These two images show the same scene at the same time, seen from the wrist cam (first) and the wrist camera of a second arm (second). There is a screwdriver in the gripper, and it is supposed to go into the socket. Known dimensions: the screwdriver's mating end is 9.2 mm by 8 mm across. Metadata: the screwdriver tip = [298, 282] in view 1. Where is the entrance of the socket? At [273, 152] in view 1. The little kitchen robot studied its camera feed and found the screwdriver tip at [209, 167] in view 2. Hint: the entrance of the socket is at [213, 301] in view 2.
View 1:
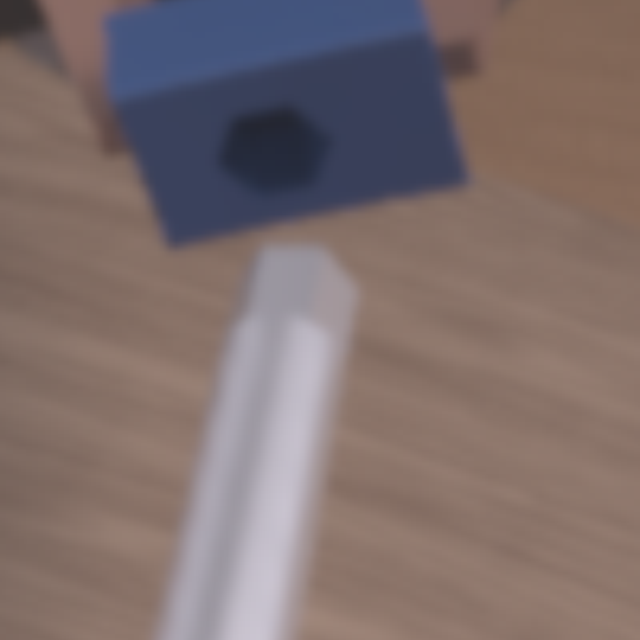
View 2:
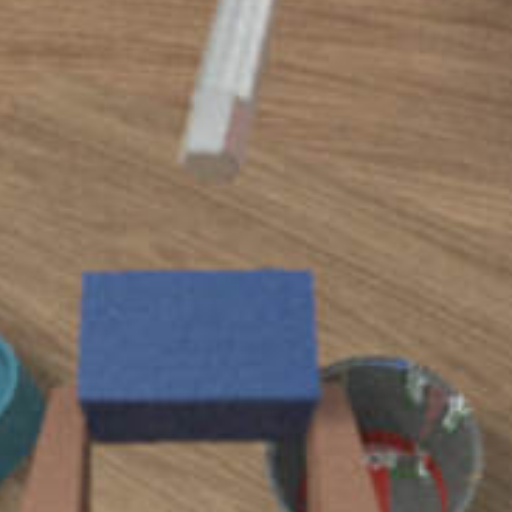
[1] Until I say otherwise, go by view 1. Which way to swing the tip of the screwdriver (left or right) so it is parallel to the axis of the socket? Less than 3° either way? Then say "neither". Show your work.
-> Tip at [298, 282]
30 mm back along its center line: [244, 544]
If it were straight, that would be at [334, 529]
The difference has a component of 91.8 px left
At about 14.94 px/mm, that's 91.8 / 14.94 = 6.1 mm
Its rear end leans asin(6.1 / 30) = 12° that way, so its tip points right
=> left
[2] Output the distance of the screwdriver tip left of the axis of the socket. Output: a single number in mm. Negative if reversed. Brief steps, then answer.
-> Tip at [298, 282], socket at [273, 152]
Gap along the axis ≈ 20.2 mm
Pushed straight in, it lands at [277, 153]
Its miss has a component of 2.8 px right
Scale that way ≈ 12.11 px/mm
Offset = 2.8 / 12.11 = 0.2 mm
=> -0.2
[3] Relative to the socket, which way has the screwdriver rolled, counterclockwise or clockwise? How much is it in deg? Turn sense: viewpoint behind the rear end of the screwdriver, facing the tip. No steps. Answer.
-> 10° clockwise
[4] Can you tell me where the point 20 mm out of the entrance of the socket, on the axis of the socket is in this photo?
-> [294, 279]
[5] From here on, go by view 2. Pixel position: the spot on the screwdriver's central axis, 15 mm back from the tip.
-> [229, 83]
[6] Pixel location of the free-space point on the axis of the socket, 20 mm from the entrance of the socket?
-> [210, 167]
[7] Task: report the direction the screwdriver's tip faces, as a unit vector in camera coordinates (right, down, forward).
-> [-0.20, 0.93, -0.30]
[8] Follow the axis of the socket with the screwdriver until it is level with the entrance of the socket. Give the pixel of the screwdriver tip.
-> [211, 302]
